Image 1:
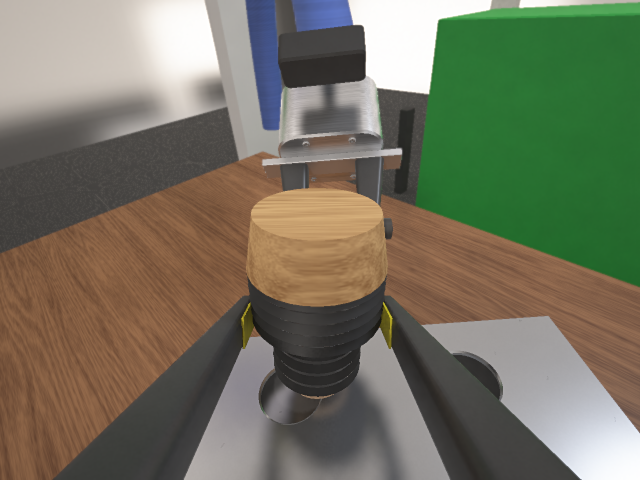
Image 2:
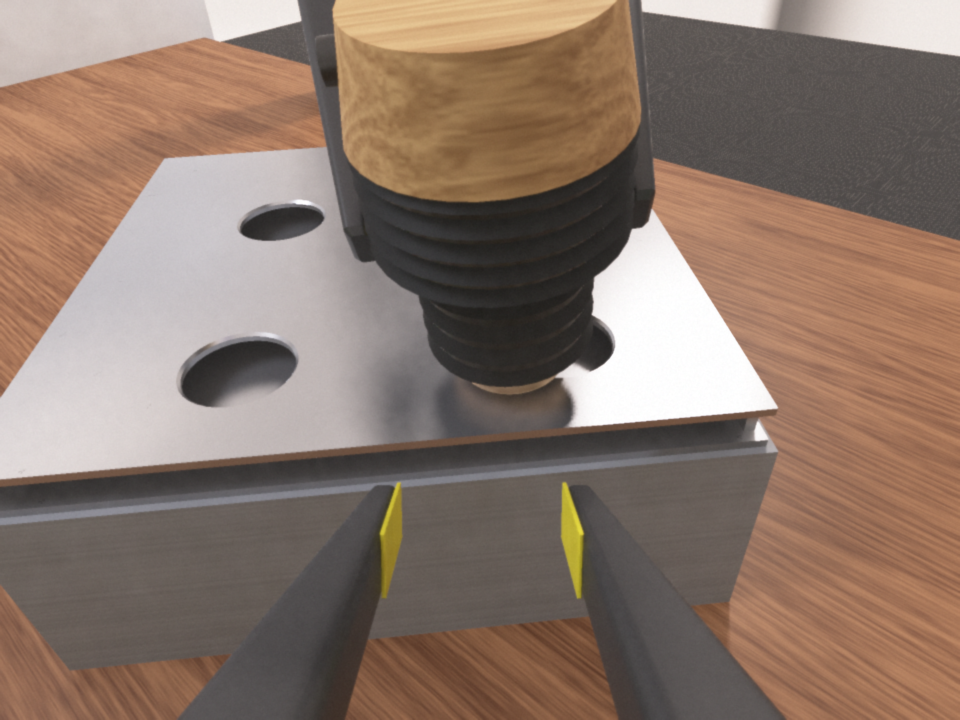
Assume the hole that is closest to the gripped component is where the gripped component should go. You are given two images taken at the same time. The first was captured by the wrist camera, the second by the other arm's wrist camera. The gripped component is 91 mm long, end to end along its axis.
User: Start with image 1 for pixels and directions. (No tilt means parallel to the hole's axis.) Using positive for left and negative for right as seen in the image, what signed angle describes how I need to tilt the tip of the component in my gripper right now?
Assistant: -5°
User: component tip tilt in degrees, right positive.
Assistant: -5
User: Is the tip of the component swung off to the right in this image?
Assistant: No.
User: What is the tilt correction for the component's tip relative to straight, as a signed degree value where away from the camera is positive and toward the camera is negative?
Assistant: +7°
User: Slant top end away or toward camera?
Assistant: toward
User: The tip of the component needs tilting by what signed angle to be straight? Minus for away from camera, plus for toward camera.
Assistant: -7°
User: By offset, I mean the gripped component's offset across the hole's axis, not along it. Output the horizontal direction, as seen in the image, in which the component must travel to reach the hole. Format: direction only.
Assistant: left
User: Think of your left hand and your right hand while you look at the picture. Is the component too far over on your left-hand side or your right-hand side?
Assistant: It's too far over on the right-hand side.
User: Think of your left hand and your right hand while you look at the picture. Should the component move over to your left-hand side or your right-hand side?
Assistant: It should move over to the left-hand side.
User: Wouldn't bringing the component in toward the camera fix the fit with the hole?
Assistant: Yes
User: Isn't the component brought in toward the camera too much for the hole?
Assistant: No
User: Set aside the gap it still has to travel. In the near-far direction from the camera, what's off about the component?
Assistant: It's too far from the camera.
